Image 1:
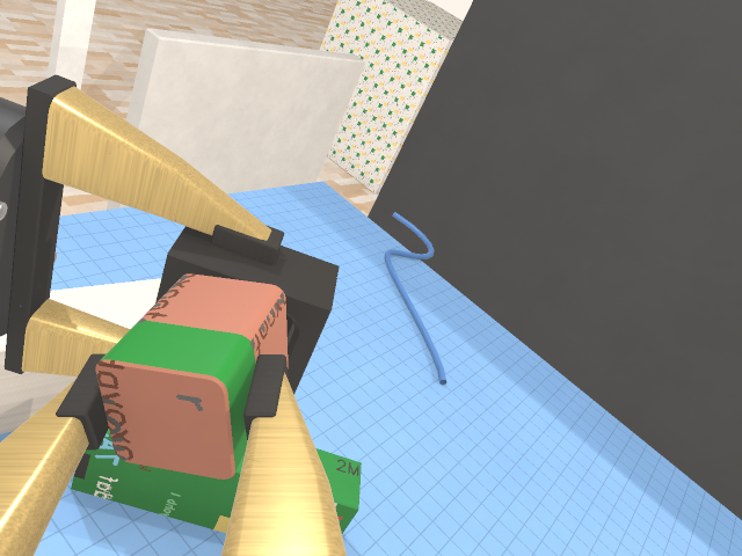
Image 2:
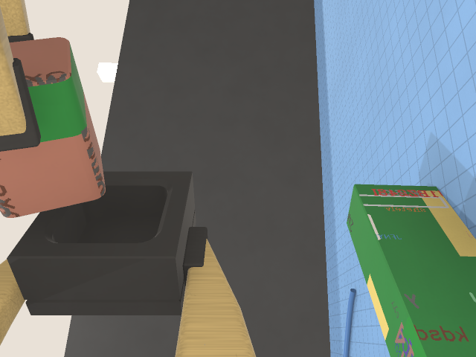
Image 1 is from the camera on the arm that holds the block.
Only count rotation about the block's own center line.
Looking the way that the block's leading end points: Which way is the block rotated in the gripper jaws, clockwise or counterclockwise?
clockwise
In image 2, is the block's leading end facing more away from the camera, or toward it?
away
